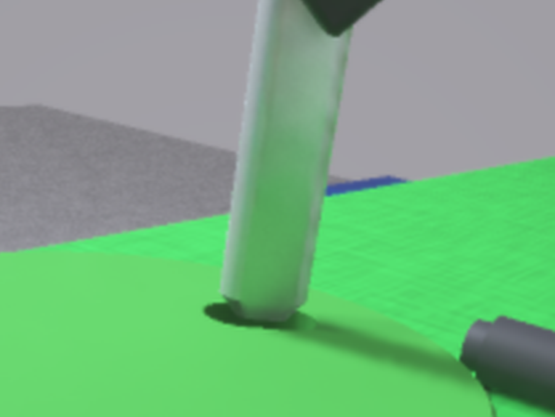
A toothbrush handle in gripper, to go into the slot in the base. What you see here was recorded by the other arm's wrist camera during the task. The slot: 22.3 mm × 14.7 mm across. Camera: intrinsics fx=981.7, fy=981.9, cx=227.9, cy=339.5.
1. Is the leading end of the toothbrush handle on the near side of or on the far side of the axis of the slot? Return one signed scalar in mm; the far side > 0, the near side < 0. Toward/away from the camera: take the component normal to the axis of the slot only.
0.0
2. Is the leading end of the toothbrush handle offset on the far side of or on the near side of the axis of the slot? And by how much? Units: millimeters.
0.0 mm
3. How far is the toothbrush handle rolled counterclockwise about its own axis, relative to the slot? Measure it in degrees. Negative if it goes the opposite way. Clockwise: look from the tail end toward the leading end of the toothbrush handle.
0
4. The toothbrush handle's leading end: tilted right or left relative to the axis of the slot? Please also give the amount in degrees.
0 deg
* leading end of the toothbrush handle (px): (260, 315)
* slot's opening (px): (260, 316)
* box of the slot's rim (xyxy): [202, 302, 317, 330]
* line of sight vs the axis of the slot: 72 deg
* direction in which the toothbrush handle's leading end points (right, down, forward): [-0.13, 0.93, 0.33]
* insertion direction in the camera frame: [-0.13, 0.93, 0.33]
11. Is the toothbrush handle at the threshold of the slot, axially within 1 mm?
yes
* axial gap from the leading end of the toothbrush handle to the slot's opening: 0.1 mm
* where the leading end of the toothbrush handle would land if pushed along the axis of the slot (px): (260, 316)
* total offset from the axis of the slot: 0.0 mm
